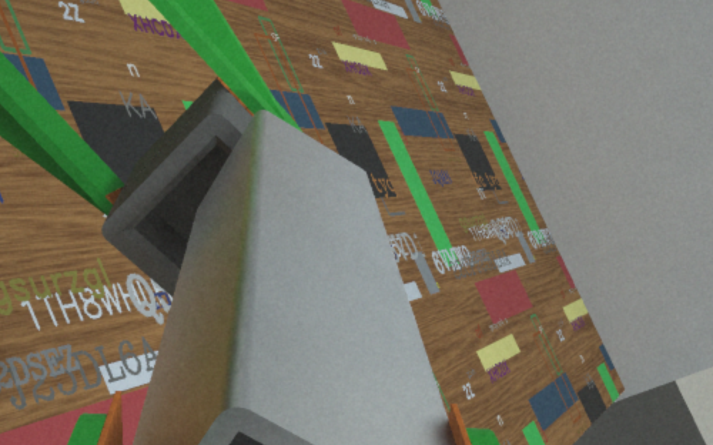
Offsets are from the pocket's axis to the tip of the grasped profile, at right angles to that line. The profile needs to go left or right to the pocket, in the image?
Left
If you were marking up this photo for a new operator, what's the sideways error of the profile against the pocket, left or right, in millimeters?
Right, 13.0 mm
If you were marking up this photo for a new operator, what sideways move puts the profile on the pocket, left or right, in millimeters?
Left, 13.0 mm
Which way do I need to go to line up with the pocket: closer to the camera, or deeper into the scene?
Deeper into the scene.
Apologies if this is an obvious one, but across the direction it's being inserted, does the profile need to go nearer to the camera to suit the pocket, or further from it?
further
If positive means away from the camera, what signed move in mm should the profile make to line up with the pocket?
+16.1 mm
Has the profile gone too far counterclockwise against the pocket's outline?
Yes
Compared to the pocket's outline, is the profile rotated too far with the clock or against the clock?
against
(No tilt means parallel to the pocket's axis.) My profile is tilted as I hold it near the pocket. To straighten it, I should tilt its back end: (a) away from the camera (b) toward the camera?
a
